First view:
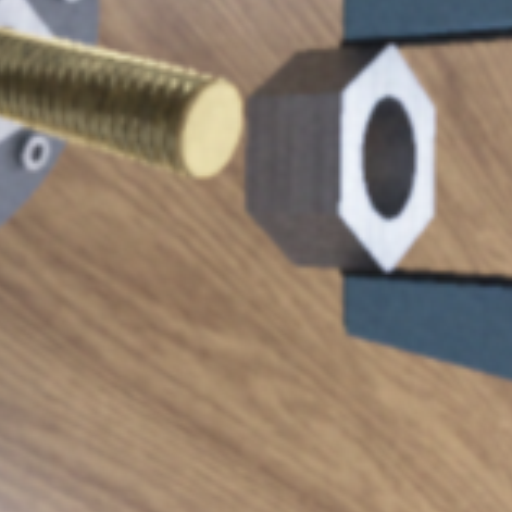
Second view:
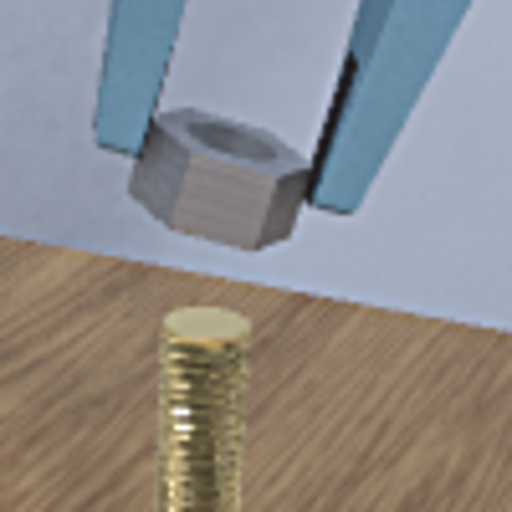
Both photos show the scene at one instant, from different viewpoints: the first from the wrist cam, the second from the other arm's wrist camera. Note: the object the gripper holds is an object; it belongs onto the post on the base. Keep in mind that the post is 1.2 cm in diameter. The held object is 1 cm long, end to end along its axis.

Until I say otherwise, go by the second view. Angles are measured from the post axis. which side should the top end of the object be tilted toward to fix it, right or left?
left
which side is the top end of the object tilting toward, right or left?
right
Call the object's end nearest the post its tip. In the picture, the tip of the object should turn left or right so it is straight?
right
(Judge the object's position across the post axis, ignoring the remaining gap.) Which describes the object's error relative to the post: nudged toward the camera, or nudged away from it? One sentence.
It's nudged away from the camera.
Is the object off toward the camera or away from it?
away
